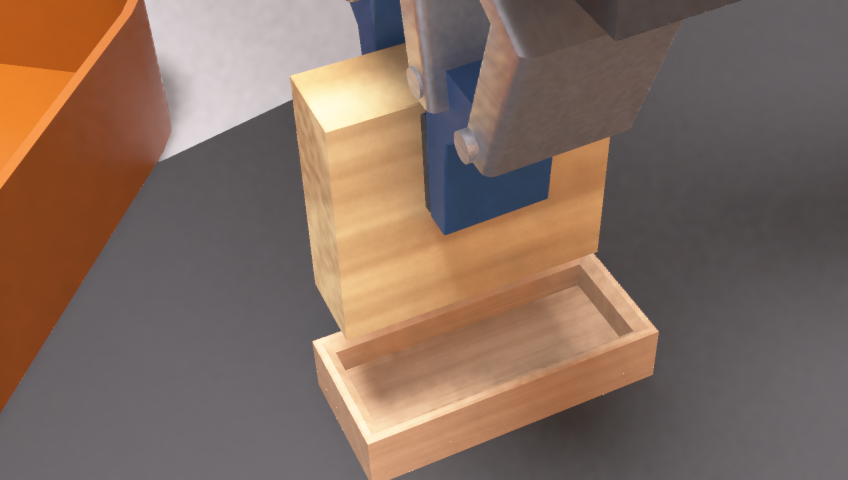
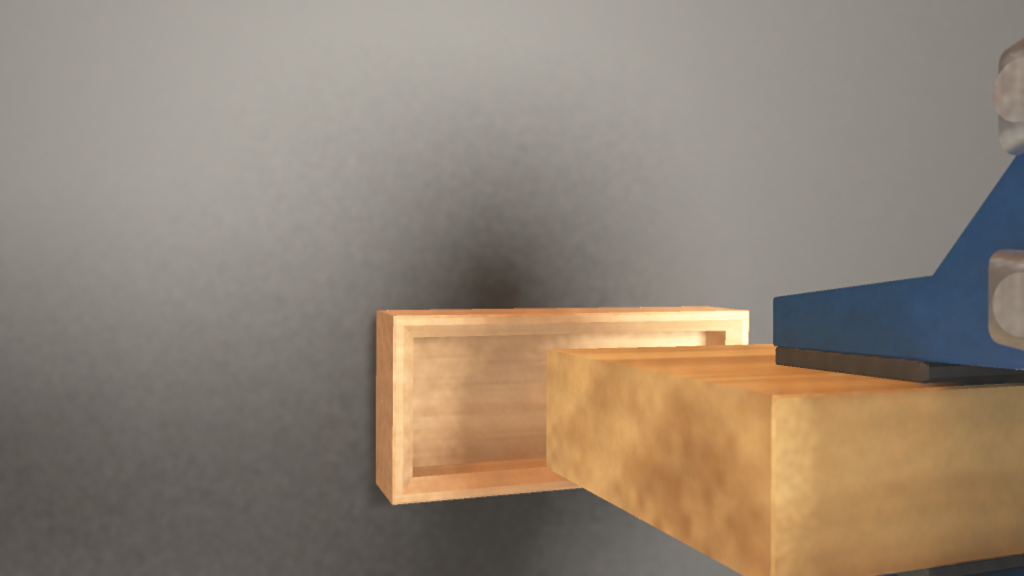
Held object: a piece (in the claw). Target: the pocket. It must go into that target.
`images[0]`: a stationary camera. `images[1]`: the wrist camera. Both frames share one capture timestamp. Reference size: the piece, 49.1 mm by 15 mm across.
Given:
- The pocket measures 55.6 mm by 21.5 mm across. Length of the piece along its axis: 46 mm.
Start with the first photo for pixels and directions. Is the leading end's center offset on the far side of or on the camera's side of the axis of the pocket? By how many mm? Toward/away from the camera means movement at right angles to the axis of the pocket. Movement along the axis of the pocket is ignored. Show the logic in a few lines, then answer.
The first photo: leading end at [457, 268], pocket at [485, 335]
The second photo: leading end at [712, 399], pocket at [584, 401]
Let g be the gap along the axis, d the offset away from the first photo's camera, and s the offset to the right in the first photo
s ≈ -5.0 mm
In the first photo it looks 12.0 mm out along the axis: 0.67 g + 0.74 d + 0.01 s = 12.0
In the second photo it looks -6.4 mm across the axis (down is positive): 1.0 d - 0.07 s = -6.4
Solving: g = 25.4 mm, d = -6.8 mm
Answer: 6.8 mm to the camera's side
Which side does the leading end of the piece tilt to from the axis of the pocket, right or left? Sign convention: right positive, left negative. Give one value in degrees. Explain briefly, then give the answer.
Leading end at [457, 268]
10 mm back along its center line: [457, 228]
If it were straight, that would be at [456, 227]
The difference has a component of 0.8 px right
At about 5.74 px/mm, that's 0.8 / 5.74 = 0.1 mm
Its tail end leans asin(0.1 / 10) = 1° that way, so its leading end points left
Answer: -1
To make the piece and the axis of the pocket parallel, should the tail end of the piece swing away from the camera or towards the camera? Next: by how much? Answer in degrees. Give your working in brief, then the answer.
If it were straight, the piece would be seen about 46° from end-on
It's seen about 44° from end-on
Its tail end leans 46 - 44 = 2° towards the camera, so its leading end points away from the camera
Answer: 2° away
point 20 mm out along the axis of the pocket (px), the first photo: [484, 262]
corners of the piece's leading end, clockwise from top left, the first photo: [315, 284], [556, 202], [597, 252], [346, 341]
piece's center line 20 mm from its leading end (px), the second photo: [809, 422]
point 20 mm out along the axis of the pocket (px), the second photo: [644, 424]
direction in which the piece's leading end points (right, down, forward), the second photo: [-0.34, -0.01, 0.94]
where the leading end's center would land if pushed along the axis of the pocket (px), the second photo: [626, 375]
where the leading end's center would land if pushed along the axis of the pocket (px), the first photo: [459, 361]
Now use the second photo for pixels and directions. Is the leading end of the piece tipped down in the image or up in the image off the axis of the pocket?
down
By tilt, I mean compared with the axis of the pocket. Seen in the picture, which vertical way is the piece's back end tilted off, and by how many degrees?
Up, 2°
